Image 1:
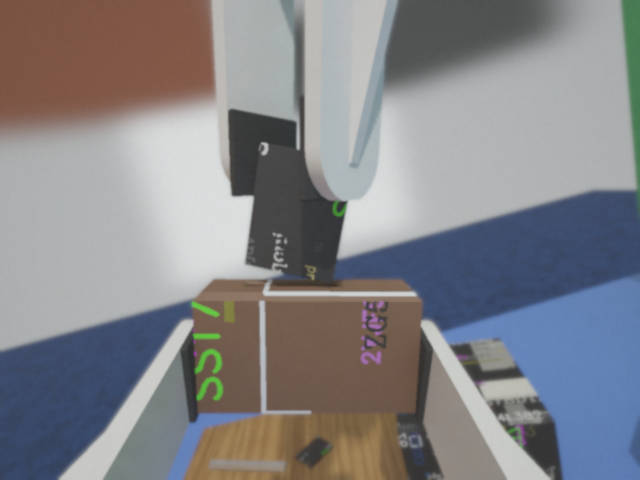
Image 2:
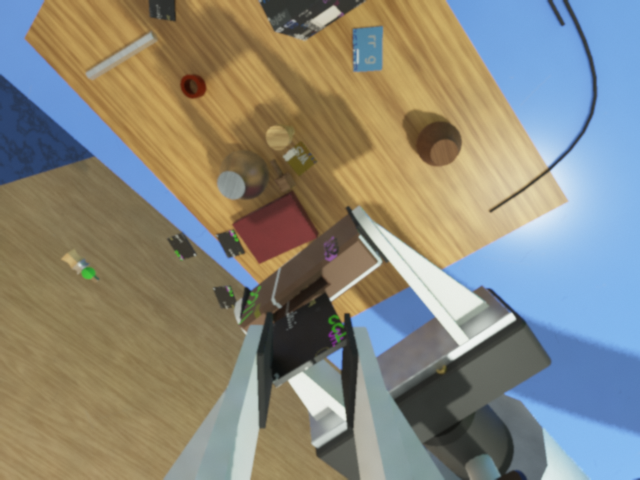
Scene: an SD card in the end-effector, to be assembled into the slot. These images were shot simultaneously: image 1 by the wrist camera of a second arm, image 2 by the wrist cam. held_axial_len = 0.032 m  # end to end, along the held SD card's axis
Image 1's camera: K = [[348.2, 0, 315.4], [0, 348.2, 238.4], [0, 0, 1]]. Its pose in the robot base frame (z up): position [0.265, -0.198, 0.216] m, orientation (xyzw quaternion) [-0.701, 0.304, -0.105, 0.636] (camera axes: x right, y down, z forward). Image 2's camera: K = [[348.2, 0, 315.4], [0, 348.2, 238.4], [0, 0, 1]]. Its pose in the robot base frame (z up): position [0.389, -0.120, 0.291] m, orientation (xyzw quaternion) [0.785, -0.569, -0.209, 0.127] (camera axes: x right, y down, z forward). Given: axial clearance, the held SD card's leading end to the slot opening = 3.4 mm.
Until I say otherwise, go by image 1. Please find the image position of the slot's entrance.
[293, 283]

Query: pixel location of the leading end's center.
[288, 273]

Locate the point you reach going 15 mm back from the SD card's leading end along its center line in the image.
[297, 218]

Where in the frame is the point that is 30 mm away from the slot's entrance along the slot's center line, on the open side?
[293, 171]

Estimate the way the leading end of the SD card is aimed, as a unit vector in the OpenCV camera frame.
[-0.17, 0.96, 0.22]

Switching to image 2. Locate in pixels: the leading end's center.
[298, 311]

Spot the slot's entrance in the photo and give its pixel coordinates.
[298, 301]

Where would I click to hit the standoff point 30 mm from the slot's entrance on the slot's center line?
[294, 350]

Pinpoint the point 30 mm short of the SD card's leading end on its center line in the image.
[311, 358]

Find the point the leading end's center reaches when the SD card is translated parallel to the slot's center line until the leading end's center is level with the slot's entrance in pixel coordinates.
[298, 306]

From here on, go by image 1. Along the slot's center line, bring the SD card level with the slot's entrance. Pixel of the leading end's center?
[288, 285]

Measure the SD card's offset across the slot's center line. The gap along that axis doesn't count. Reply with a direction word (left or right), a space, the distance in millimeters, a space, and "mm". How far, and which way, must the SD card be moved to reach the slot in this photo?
right 1.4 mm

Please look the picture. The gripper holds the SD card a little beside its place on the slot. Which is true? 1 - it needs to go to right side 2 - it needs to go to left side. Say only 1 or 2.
1

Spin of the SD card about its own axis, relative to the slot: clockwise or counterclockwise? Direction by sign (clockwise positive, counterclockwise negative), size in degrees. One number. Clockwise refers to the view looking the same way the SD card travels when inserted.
10

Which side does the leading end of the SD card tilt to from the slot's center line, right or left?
Left

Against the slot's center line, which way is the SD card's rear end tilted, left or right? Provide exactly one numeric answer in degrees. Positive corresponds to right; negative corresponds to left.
9

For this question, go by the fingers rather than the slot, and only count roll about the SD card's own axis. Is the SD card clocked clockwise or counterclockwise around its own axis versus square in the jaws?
Counterclockwise

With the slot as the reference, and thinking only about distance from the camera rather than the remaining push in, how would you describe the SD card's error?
Closer to the camera than the target

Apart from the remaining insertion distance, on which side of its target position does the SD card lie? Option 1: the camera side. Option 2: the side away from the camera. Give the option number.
1

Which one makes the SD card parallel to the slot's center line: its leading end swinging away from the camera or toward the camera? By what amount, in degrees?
Toward, 4°

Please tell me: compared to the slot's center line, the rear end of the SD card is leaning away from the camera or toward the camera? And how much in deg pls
Toward, 4°

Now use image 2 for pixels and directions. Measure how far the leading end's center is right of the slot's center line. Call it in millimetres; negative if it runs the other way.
0.4

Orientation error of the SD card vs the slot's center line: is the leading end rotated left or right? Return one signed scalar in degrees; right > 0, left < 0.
-9
